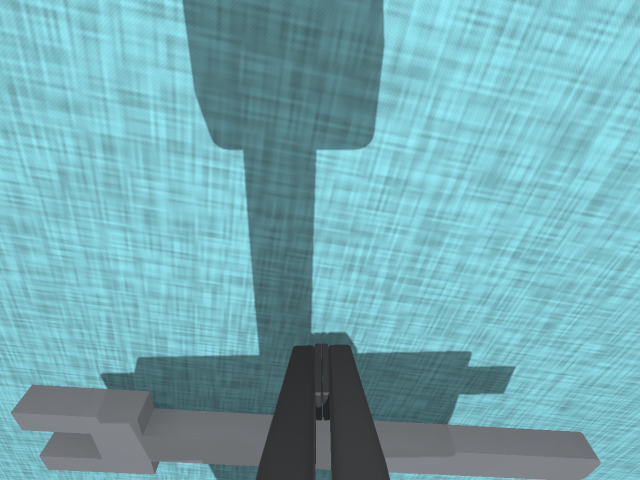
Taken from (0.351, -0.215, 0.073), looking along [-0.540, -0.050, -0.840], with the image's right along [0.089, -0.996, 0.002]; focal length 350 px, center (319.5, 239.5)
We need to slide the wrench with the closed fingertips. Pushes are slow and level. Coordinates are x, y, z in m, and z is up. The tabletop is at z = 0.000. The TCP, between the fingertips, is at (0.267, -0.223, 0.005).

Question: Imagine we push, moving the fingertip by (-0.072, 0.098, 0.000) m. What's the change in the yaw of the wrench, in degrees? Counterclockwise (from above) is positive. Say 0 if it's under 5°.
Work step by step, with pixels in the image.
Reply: The push goes from (322, 356) to (54, 463).
In the image, it goes mostly left.
The center of mass is at (299, 442).
The push's line passes above the center of mass.
Pushing left, above the center of mass, turns it counterclockwise.
Answer: 22

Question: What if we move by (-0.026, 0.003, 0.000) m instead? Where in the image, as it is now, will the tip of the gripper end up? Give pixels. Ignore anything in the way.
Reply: (305, 407)
